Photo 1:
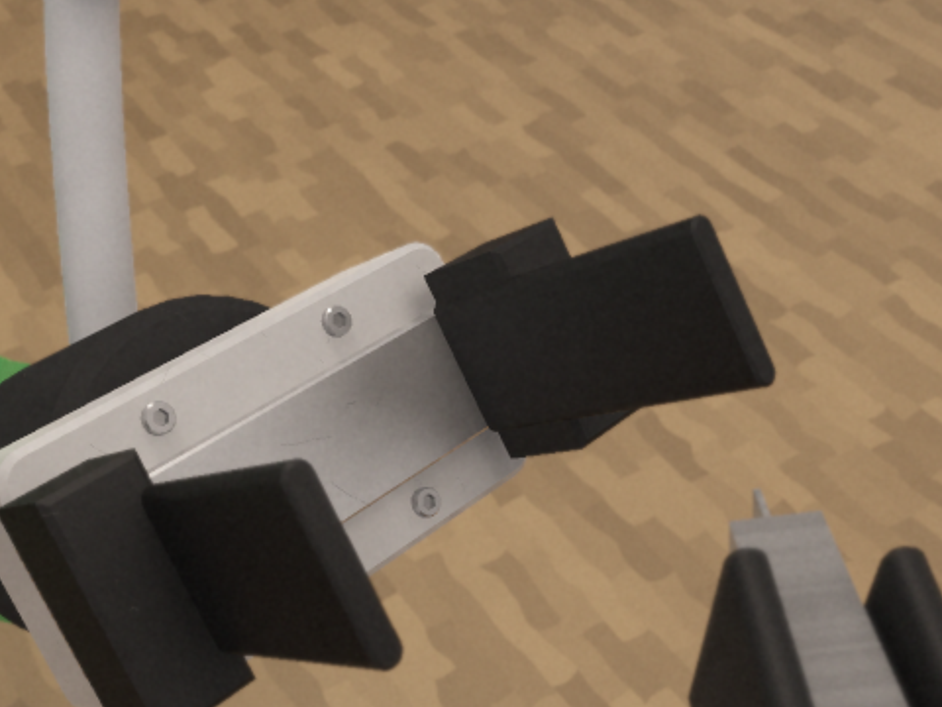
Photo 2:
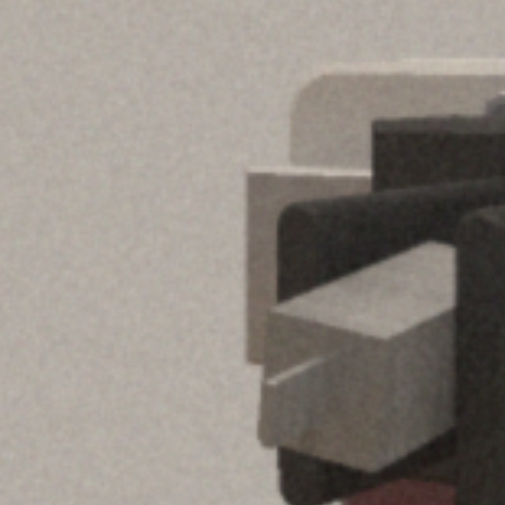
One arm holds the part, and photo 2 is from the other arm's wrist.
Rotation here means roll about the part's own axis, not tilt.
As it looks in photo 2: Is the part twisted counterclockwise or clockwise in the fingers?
clockwise
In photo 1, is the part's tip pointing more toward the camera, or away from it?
away
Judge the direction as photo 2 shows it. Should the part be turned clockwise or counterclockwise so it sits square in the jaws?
counterclockwise
